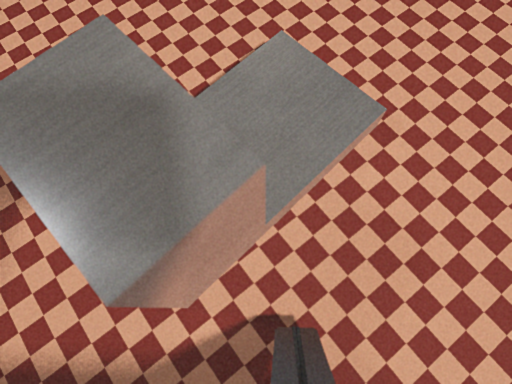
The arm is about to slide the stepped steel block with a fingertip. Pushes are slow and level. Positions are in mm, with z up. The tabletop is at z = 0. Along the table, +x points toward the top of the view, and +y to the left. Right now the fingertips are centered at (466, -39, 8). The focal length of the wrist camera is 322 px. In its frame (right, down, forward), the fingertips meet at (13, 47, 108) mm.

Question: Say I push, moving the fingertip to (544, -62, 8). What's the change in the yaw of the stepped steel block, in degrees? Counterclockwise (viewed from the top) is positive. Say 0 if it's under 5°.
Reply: 11

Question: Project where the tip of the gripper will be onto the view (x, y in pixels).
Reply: (342, 128)

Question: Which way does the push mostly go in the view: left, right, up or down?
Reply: up
